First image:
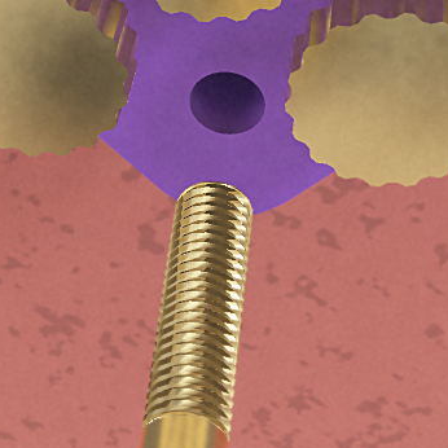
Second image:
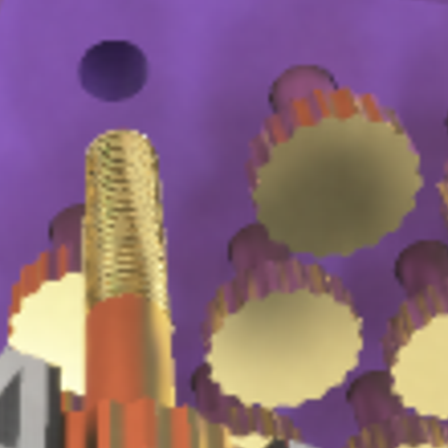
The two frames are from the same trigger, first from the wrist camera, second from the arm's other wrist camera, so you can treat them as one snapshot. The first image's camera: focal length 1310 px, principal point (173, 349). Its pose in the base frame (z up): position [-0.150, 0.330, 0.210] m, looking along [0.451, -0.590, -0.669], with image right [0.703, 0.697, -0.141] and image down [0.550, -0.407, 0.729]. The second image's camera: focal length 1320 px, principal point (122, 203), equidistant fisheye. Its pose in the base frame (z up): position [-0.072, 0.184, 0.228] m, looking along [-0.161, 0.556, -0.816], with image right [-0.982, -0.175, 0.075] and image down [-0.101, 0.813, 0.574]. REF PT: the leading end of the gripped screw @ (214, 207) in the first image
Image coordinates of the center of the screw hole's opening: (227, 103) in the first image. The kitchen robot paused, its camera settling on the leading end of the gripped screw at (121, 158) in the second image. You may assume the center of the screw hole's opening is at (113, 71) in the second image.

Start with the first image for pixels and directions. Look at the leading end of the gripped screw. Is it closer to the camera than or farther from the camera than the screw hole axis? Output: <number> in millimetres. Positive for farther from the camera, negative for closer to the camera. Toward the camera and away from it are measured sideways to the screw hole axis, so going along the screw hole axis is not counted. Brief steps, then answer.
The first image: tip at (214, 207), screw hole at (227, 103)
The second image: tip at (121, 158), screw hole at (113, 71)
Let g be the gap along the axis, d the offset away from the first image's camera, and s the offset to the right in the first image
s ≈ 0.7 mm
In the first image it looks 10.4 mm out along the axis: 0.6 g + 0.8 d = 10.4
In the second image it looks 9.5 mm out along the axis: 0.49 g - 0.81 d + 0.31 s = 9.5
Solving: g = 18.1 mm, d = -0.5 mm
So: -0.5

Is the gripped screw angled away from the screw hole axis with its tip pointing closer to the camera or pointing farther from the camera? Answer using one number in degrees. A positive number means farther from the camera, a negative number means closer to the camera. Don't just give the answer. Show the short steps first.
If it were straight, the gripped screw would be seen about 42° from end-on
It's seen about 45° from end-on
Its rear end leans 45 - 42 = 3° farther from the camera, so its tip points closer to the camera
So: -3

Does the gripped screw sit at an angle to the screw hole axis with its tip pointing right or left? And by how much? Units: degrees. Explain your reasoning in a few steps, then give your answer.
Tip at (214, 207)
20 mm back along its center line: (195, 358)
If it were straight, that would be at (188, 349)
The difference has a component of 8.4 px right
At about 10.85 px/mm, that's 8.4 / 10.85 = 0.8 mm
Its rear end leans asin(0.8 / 20) = 2° that way, so its tip points left
So: Left, 2°
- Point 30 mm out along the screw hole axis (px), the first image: (191, 291)
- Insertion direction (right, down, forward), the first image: [0.14, -0.73, 0.67]
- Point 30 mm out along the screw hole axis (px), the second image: (134, 217)
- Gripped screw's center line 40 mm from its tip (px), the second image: (129, 409)
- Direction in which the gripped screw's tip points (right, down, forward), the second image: [-0.02, -0.55, 0.83]
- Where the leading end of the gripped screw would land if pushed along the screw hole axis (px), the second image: (110, 76)
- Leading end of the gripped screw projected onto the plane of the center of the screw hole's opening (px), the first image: (233, 101)
